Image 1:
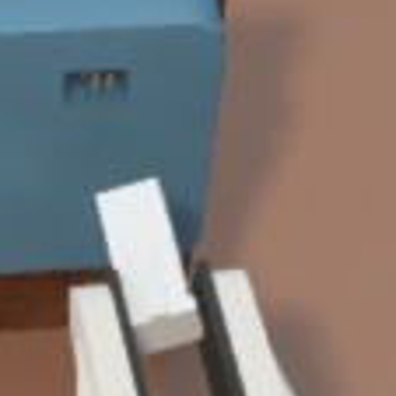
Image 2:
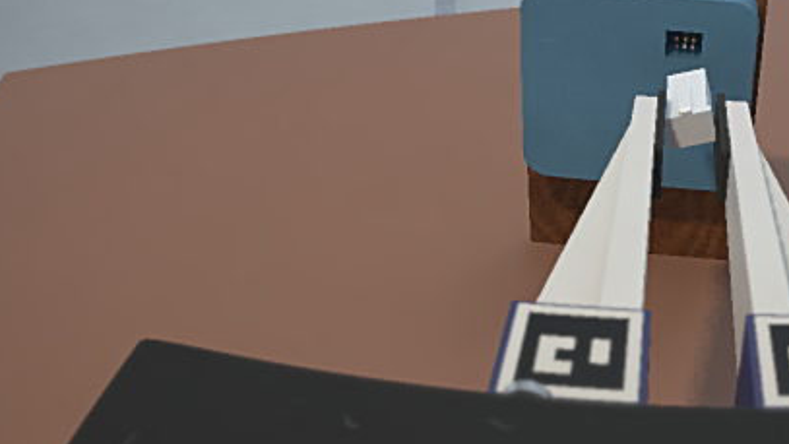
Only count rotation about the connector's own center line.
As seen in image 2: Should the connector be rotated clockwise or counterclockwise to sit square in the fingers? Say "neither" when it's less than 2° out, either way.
clockwise

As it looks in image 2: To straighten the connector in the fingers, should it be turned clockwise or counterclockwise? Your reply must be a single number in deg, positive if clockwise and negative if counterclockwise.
17
